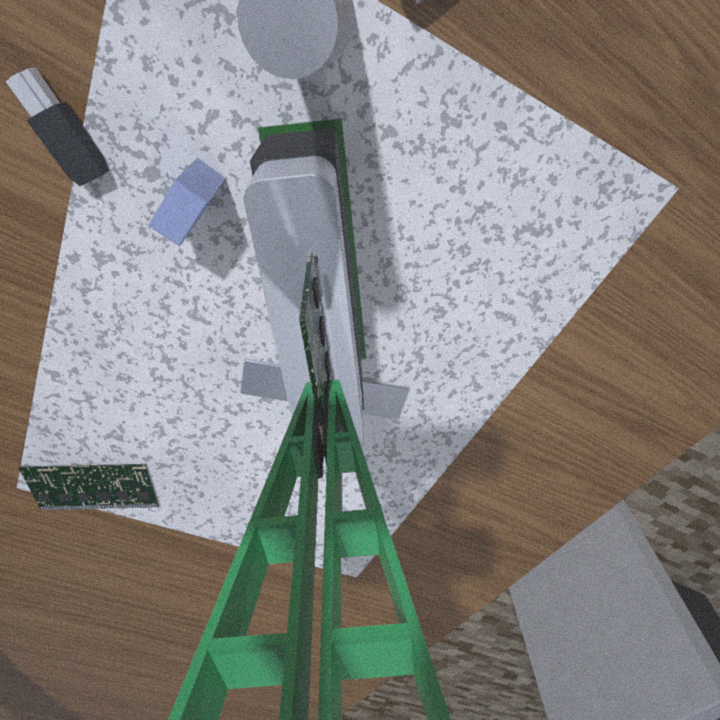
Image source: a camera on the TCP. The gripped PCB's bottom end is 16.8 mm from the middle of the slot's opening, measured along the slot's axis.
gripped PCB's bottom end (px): [327, 360]
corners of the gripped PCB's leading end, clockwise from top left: [308, 259], [313, 258], [341, 440], [337, 441]
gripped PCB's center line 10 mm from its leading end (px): [326, 376]
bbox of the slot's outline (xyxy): [312, 259, 343, 430]
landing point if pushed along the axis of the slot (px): [328, 337]
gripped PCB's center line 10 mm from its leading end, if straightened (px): [326, 376]
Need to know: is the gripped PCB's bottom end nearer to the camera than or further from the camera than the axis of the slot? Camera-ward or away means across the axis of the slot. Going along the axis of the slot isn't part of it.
nearer
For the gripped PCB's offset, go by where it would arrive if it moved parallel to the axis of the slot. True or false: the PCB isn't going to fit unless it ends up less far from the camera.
False
